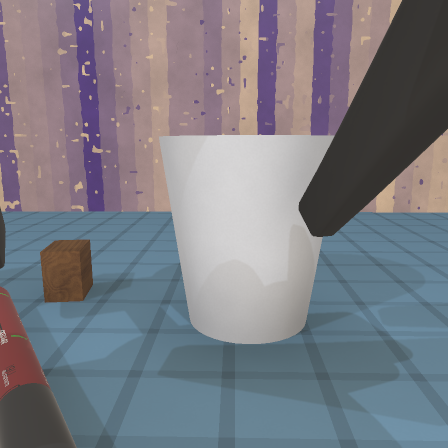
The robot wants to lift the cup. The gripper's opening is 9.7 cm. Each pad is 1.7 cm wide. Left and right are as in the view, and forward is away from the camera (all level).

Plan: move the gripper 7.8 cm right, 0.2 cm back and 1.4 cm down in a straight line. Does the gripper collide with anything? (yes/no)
no
